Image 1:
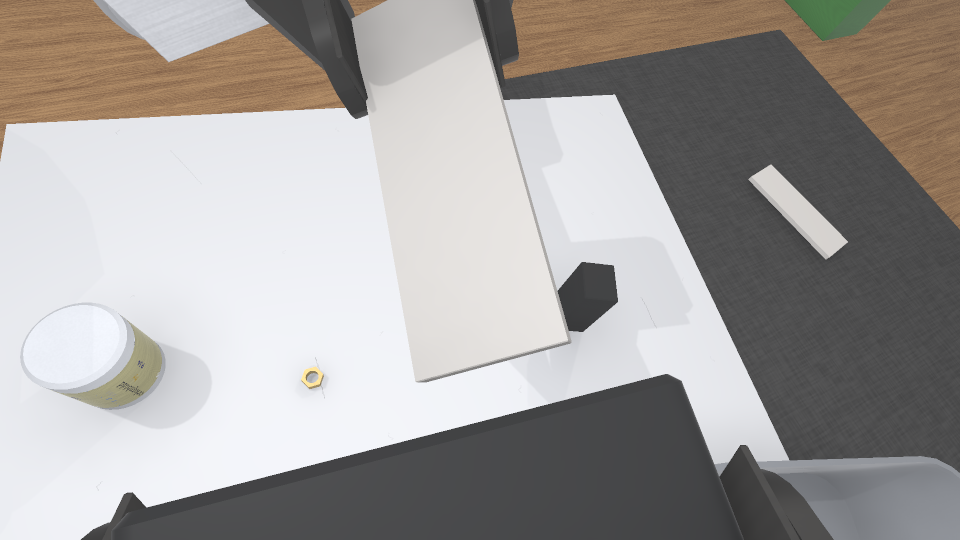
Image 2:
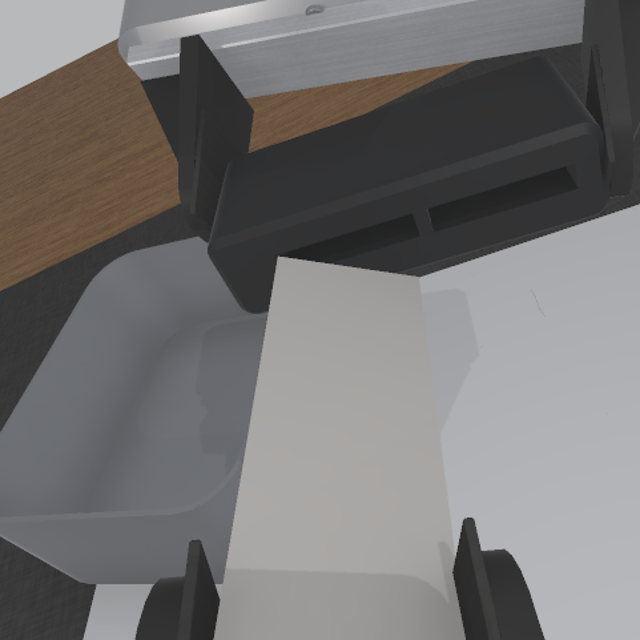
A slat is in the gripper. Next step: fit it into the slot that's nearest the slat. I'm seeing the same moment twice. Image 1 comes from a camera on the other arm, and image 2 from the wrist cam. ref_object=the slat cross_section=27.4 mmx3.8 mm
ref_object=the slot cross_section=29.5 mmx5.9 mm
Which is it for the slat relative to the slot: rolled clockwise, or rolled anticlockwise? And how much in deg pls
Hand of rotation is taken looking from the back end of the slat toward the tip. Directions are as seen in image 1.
29 deg clockwise
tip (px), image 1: (492, 363)
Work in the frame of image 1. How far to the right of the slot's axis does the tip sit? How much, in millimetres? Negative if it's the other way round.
0
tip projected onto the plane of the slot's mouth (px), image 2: (346, 246)
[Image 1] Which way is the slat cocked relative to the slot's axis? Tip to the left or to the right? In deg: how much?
2 deg left
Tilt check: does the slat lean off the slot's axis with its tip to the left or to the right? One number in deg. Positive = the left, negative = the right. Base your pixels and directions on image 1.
+2
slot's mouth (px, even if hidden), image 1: (505, 418)
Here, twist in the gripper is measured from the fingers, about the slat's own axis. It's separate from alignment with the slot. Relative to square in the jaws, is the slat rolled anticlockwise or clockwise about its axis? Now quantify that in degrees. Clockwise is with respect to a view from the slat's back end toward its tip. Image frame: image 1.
11 deg clockwise
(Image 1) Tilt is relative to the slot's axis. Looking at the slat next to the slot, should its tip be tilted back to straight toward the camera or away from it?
Its tip should be tilted back toward the camera.
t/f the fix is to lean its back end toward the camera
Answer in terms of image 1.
false
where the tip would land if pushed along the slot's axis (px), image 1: (506, 417)
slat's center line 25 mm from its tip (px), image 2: (346, 365)
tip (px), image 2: (347, 273)
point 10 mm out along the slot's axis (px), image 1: (489, 358)
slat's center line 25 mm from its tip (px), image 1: (461, 230)
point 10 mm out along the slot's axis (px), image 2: (348, 276)
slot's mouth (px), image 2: (347, 246)
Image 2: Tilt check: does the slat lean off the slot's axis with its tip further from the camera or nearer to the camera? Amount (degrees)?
2 deg further
